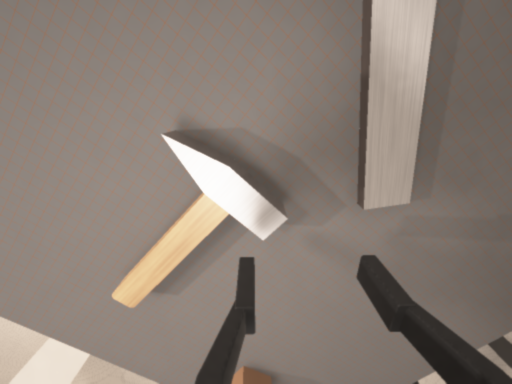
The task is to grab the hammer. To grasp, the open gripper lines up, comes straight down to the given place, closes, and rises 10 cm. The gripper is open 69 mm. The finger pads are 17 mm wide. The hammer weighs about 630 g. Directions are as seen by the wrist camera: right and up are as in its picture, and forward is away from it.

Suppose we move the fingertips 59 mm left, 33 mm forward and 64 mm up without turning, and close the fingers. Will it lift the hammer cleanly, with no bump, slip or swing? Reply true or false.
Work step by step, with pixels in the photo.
Open fingertips: (183, 176) and (266, 175)
Their height above the table: 14 mm
Way in: clear.
The fingers overlap it by 15 mm from their tips.
Width at the pads: 51 mm
Once gripped, the pads press on it about 10° from head-on.
Weight: about 630 g
Center of mass: (229, 194), 16 mm horizontally from the middle of where it's gripped
The pads can hold that.
Answer: true
